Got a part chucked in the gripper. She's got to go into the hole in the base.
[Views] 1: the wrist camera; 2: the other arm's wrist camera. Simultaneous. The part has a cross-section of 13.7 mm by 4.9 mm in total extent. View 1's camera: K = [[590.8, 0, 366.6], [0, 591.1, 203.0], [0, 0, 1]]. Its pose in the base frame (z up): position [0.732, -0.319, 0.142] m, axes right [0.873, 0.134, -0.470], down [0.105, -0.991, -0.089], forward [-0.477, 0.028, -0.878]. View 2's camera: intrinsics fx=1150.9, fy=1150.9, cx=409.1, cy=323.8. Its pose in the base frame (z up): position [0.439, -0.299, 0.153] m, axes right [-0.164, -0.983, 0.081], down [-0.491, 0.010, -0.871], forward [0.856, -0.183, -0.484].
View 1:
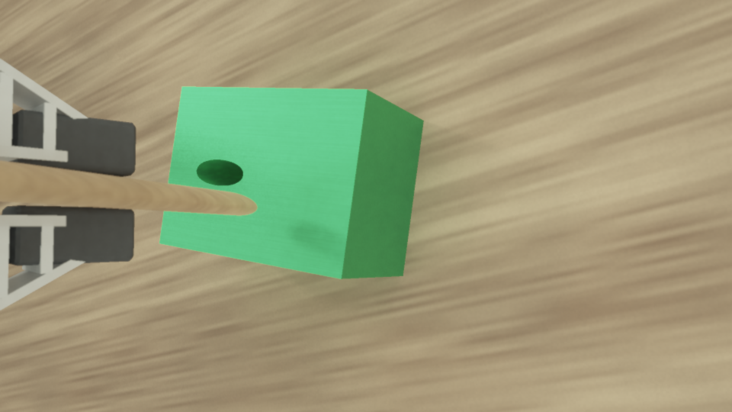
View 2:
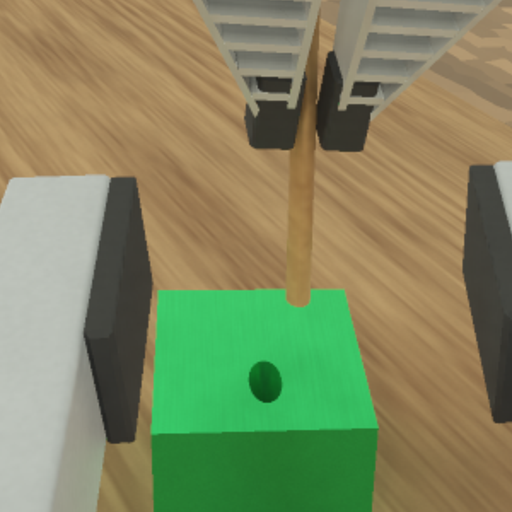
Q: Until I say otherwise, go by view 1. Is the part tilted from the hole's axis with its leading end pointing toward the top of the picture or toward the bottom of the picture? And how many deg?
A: 0 degrees
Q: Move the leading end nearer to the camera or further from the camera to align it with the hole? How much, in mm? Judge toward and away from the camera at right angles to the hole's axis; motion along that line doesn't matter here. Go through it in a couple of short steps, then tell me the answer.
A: View 1: leading end at (228, 203), hole at (219, 172)
View 2: leading end at (297, 298), hole at (265, 381)
Let g be the gap along the axis, d the offset away from view 1's camera, and s the offset downward in view 1
s ≈ 6.6 mm
In view 1 it looks -3.2 mm out along the axis: 0.68 g + 0.73 d - 0.02 s = -3.2
In view 2 it looks 16.8 mm out along the axis: 0.85 g - 0.53 d + 0.02 s = 16.8
Solving: g = 10.7 mm, d = -14.2 mm
Answer: Further, 14.2 mm
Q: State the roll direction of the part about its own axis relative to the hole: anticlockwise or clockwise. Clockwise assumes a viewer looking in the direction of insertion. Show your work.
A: Across its leading end, its midline runs from (226, 214) to (230, 192)
Matched to the hole, that would run from (227, 214) to (230, 192)
So it's rolled about 2° clockwise
Answer: Clockwise
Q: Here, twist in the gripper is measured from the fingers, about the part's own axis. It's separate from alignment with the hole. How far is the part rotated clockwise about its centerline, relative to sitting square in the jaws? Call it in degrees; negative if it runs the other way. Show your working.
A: Across its leading end, its midline runs from (226, 214) to (230, 192)
Square in the fingers, that would run from (228, 214) to (229, 192)
So it's rolled about 9° clockwise
Answer: 9
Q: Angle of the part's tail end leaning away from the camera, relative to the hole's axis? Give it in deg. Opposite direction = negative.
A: -13
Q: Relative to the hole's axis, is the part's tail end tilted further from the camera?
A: No
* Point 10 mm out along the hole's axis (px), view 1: (189, 166)
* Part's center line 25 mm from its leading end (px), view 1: (160, 196)
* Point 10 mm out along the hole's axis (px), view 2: (266, 336)
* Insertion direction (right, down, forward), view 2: [-0.08, 0.87, 0.48]
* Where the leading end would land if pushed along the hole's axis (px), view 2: (296, 344)
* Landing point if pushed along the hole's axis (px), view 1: (260, 207)
